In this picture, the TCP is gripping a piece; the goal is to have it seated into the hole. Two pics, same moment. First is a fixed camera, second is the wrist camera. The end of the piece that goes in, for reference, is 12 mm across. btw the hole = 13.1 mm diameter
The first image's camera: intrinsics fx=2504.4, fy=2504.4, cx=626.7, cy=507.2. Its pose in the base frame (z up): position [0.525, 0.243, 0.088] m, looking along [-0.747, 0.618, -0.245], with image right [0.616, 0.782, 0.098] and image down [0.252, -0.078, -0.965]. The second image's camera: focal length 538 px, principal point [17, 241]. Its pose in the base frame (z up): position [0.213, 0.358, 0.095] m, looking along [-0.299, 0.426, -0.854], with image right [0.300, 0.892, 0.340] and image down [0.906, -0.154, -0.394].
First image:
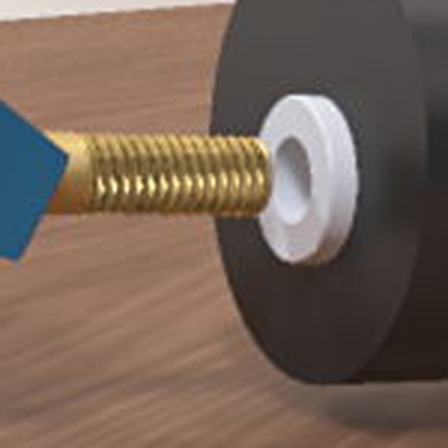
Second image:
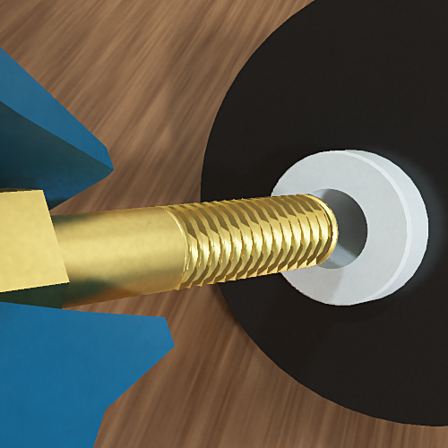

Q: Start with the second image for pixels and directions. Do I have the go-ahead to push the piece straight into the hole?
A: Yes. It's lined up and straight, so push it straight in.
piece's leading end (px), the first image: [257, 177]
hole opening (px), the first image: [291, 180]
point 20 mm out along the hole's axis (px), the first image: [168, 178]
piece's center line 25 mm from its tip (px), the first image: [99, 174]
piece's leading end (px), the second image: [304, 230]
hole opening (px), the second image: [327, 229]
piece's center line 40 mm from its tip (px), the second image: [89, 257]
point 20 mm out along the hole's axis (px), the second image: [236, 240]
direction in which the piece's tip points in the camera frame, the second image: [0.91, -0.10, 0.41]
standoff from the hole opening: 5.6 mm
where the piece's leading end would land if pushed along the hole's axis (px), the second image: [328, 227]
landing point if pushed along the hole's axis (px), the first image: [290, 177]
